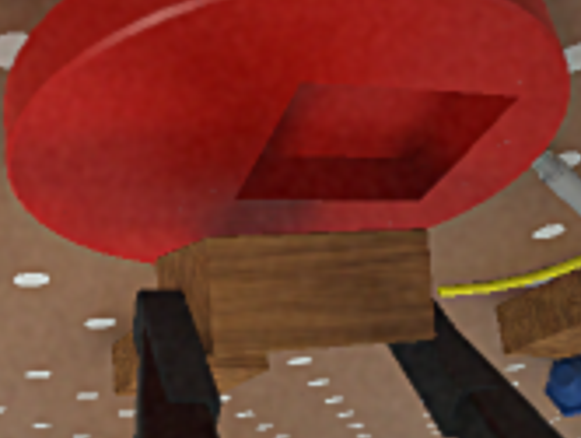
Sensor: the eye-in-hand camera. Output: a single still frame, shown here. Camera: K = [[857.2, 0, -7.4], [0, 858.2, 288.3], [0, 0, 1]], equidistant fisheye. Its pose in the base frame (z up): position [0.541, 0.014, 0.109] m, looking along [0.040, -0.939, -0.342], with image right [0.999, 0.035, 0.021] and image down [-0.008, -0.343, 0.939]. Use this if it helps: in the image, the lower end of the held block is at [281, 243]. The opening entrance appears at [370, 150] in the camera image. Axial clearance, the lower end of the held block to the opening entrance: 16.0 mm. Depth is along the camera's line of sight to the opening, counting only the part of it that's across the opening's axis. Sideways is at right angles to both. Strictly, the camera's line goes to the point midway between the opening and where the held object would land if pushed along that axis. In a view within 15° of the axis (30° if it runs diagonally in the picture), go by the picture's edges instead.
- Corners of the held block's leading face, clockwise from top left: [158, 257], [208, 236], [424, 228], [335, 249]
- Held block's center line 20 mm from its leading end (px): [287, 334]
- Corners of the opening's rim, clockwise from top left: [300, 82], [519, 96], [419, 201], [233, 200]
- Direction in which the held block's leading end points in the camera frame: [-0.05, -1.00, 0.05]
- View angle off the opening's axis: 64°
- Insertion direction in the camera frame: [-0.02, -0.94, 0.34]
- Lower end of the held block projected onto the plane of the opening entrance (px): [271, 178]
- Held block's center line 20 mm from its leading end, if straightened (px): [294, 330]
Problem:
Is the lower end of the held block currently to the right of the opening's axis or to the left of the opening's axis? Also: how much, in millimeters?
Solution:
Left, 23.5 mm
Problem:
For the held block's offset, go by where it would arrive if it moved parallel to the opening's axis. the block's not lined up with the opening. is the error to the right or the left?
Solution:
to the left
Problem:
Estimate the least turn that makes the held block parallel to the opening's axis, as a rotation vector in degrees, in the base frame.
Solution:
[-17, -2, 0]
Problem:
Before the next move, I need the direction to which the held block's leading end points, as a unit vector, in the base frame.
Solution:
[-0.04, 0.29, -0.95]
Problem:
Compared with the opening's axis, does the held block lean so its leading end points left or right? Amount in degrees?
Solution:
Right, 6°
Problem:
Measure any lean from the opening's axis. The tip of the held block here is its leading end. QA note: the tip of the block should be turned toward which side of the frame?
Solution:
Left
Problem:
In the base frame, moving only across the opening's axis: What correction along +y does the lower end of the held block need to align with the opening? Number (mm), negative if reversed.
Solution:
14.8
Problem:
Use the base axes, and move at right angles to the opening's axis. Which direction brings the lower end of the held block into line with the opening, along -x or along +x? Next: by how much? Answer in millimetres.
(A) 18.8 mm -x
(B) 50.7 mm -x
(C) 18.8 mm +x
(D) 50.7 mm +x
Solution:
C
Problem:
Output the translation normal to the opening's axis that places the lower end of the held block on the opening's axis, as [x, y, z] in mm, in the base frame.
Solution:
[18.8, 14.8, 0.0]
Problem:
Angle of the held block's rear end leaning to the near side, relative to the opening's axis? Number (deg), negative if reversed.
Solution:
-16
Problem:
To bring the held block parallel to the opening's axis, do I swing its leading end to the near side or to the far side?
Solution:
Far side
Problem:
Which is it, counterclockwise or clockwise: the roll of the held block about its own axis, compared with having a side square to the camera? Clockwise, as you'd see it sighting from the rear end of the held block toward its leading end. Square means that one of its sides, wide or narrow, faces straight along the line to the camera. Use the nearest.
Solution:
Clockwise
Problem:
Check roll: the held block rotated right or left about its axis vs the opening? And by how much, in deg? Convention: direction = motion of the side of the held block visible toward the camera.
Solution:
0°
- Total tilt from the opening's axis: 17°
